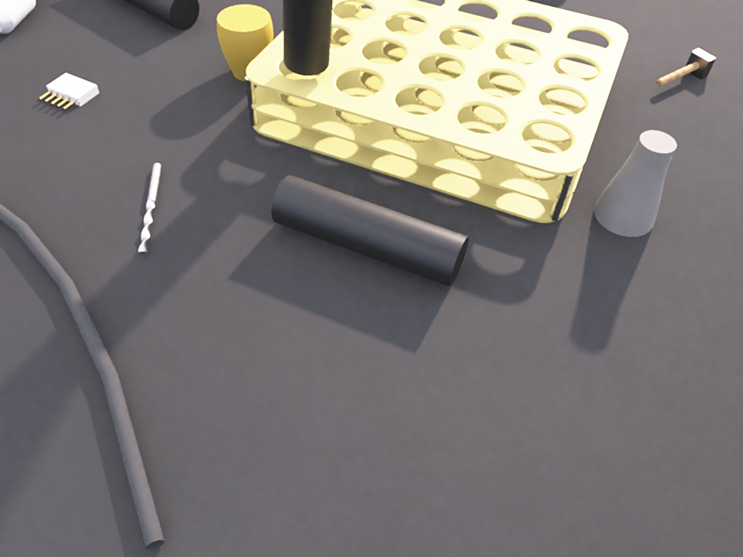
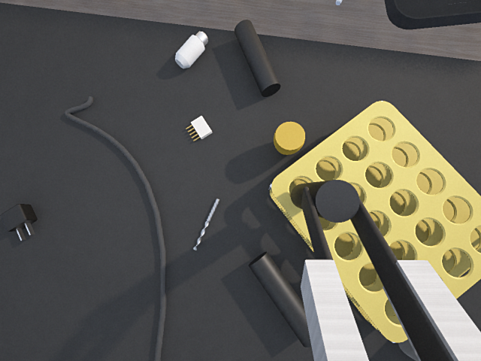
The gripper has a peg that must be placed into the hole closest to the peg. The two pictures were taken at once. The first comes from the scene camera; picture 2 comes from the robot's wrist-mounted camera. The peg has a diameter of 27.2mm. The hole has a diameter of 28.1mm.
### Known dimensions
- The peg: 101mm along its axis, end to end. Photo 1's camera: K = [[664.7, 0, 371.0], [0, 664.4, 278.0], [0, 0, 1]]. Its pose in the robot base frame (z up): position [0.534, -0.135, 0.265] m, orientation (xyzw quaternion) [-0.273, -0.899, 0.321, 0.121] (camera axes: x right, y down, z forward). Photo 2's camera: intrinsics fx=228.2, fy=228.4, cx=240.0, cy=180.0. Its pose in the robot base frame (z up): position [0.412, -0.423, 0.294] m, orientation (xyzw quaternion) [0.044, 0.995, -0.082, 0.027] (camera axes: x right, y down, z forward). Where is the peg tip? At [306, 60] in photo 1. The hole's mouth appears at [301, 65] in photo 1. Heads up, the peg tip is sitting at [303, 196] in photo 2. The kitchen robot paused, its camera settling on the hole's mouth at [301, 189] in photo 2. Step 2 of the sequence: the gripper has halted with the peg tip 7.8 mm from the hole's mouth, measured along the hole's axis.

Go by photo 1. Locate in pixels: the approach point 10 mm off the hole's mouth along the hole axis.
[300, 50]
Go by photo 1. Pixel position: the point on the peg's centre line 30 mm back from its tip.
[307, 16]
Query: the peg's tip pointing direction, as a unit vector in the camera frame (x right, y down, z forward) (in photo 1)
[-0.10, 0.55, 0.83]
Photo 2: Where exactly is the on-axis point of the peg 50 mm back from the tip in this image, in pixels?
[315, 197]
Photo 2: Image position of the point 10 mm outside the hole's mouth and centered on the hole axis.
[303, 188]
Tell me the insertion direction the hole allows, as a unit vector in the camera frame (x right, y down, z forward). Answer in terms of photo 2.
[0.06, 0.16, 0.99]
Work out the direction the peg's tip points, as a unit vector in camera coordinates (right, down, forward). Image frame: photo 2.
[0.06, 0.04, 1.00]
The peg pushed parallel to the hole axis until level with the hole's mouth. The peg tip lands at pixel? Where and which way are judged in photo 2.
[301, 196]
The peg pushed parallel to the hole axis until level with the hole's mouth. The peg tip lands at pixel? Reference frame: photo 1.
[306, 72]
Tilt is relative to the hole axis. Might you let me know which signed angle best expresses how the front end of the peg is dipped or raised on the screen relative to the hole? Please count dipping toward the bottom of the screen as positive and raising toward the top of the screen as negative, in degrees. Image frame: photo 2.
-7°
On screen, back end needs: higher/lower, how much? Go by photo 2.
Higher, 7°
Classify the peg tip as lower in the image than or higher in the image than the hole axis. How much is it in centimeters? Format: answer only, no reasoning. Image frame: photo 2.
Lower, 0.81 cm
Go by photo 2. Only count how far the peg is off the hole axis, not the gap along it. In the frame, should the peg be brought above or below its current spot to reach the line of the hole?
Above
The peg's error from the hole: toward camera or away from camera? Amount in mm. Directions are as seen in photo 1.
Toward camera, 7.5 mm.
